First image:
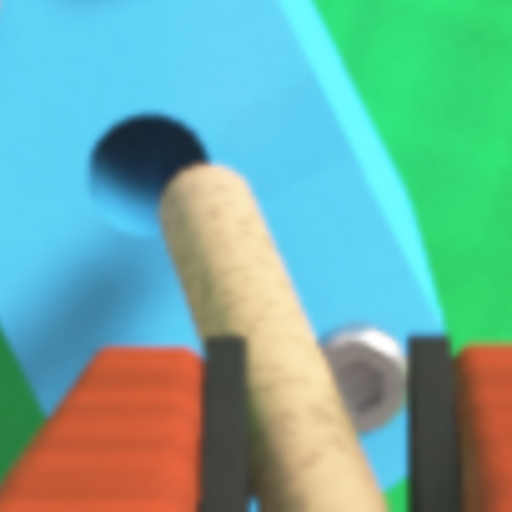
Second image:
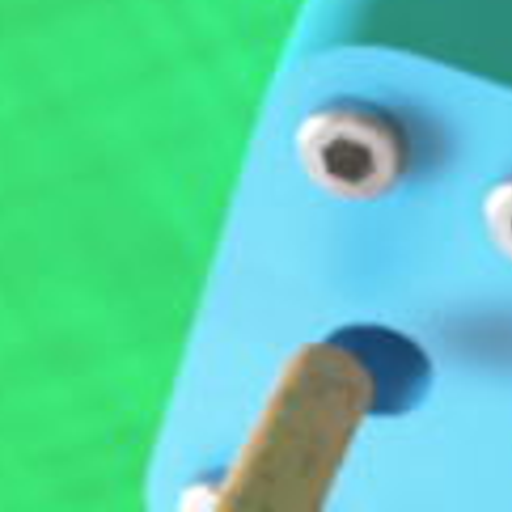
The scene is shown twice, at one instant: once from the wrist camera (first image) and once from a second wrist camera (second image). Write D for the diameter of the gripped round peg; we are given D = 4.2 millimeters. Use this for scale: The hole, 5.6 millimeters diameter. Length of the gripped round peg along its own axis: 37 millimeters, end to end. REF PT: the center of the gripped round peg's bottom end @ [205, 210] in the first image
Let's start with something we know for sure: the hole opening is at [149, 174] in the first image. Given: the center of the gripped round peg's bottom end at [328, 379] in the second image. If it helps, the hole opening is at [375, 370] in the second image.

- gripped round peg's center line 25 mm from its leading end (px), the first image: [305, 467]
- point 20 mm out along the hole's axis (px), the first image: [154, 360]
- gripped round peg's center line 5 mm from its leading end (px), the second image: [293, 453]
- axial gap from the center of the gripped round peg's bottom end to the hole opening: 3.1 mm
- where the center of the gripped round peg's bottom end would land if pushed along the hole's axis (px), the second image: [343, 332]
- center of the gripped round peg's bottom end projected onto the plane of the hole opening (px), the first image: [203, 185]
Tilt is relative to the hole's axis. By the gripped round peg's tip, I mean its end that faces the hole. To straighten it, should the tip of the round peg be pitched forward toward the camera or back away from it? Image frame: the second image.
The tip should be pitched forward toward the camera.
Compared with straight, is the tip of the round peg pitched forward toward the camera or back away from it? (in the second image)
The tip is pitched back away from the camera.
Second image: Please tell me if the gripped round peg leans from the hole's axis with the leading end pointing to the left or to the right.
right
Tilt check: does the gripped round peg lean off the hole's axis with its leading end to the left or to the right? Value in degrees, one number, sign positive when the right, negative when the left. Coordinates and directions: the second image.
6
